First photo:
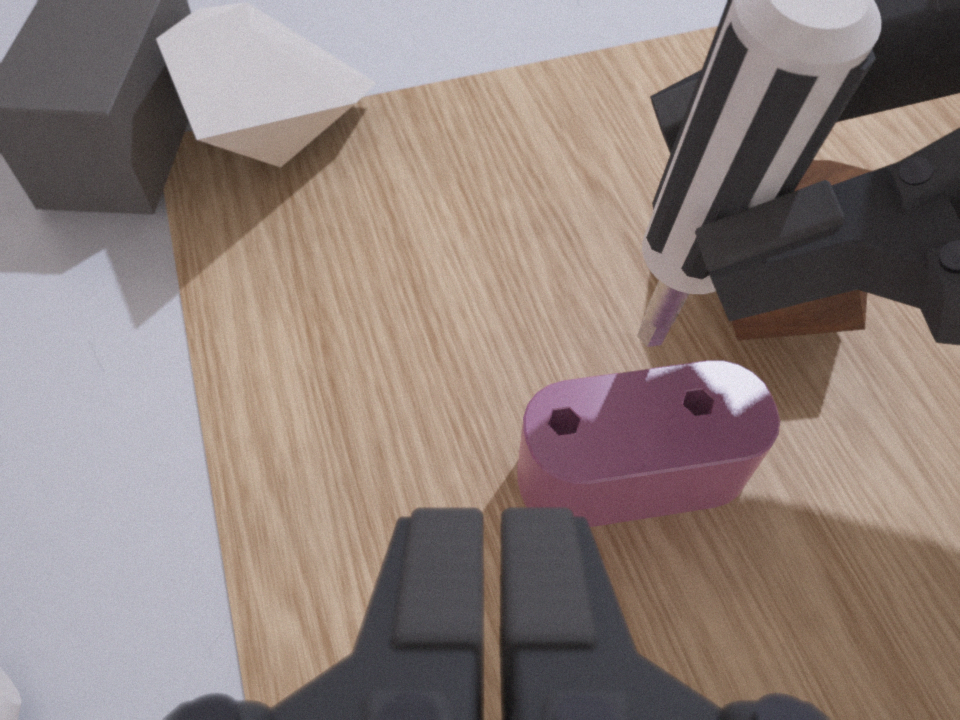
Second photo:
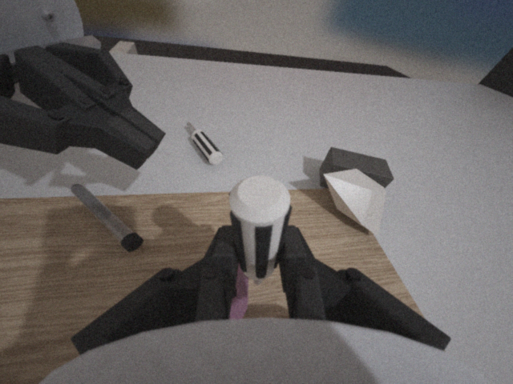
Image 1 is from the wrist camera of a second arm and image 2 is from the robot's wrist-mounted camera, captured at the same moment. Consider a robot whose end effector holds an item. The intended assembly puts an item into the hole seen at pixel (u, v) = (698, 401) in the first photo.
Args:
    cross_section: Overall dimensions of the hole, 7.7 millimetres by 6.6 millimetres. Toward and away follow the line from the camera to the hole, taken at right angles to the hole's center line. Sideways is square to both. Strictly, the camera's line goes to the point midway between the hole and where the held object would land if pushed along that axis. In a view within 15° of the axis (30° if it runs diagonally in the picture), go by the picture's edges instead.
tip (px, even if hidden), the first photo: [650, 335]
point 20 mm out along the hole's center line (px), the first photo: [721, 354]
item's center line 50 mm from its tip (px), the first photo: [711, 208]
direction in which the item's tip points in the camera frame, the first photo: [-0.04, 0.44, 0.90]
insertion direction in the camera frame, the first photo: [-0.02, 0.55, 0.84]
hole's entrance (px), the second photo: [232, 292]
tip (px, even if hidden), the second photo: [257, 280]
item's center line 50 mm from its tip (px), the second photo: [258, 251]
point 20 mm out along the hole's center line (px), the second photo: [233, 284]
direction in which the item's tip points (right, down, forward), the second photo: [0.00, 0.65, 0.76]
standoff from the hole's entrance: 4.0 mm
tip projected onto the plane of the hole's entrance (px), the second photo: [257, 281]
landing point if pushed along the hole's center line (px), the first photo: [647, 345]
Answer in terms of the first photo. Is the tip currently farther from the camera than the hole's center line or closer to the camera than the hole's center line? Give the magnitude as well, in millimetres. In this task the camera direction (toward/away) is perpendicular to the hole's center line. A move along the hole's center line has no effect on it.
farther, 10.2 mm
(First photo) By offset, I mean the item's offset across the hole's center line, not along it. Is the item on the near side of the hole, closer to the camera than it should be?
No
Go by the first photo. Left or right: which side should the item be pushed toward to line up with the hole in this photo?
right
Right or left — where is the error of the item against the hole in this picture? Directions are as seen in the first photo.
Left
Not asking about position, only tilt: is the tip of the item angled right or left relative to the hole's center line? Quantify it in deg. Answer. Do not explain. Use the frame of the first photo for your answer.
left, 4.3°
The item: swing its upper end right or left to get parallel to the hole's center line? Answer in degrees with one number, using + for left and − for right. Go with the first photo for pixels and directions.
4.3
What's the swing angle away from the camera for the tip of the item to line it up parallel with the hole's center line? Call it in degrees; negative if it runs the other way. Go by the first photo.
-6.1
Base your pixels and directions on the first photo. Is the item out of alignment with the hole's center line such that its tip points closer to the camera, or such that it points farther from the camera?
farther
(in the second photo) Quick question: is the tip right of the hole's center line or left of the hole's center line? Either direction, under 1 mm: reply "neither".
right
